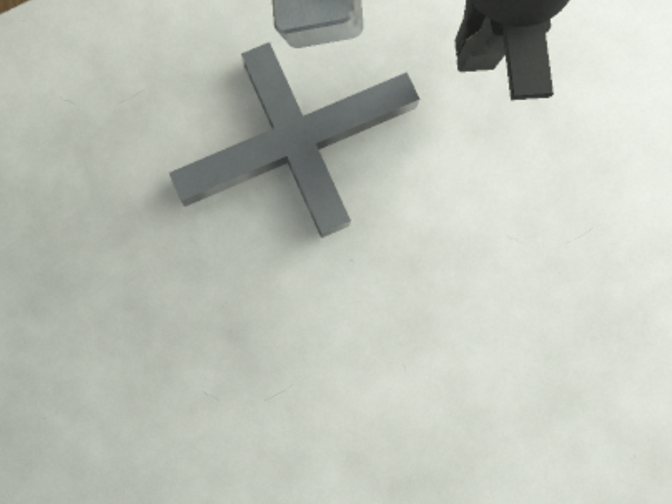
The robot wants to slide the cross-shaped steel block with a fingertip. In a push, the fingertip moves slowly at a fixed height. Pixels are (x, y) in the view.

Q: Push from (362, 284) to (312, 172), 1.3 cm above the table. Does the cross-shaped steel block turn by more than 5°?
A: No
